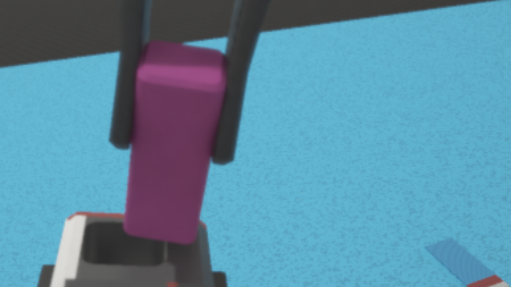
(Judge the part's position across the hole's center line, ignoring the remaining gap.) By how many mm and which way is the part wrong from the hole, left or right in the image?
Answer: 7.5 mm right
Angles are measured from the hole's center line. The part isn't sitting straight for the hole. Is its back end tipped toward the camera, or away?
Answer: Toward
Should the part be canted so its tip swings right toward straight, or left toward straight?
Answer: Right
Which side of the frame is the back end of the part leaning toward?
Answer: Right
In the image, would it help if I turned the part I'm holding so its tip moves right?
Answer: Yes
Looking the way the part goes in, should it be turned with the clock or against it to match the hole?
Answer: Against it
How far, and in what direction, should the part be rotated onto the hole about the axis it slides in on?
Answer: 6 degrees counterclockwise
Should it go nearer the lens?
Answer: Yes
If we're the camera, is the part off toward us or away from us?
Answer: away from us
